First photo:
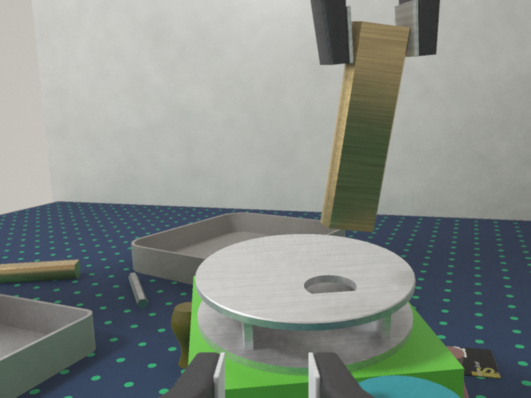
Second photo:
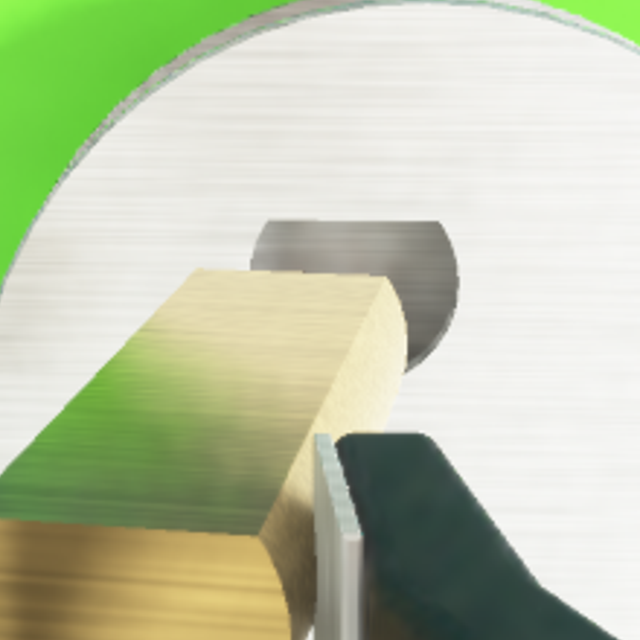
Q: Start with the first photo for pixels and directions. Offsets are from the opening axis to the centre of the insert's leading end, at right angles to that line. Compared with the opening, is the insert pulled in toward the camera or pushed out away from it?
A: Pushed out

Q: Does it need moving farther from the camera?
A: No.

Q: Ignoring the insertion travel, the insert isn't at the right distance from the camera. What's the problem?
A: It's too far from the camera.

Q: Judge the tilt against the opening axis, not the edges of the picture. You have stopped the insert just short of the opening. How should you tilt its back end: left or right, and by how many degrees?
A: Left, 8°

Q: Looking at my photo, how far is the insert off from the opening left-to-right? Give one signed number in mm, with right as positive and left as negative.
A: +6 mm

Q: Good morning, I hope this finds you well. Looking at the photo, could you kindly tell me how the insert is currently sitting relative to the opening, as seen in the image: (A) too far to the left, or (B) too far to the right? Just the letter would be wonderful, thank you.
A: B
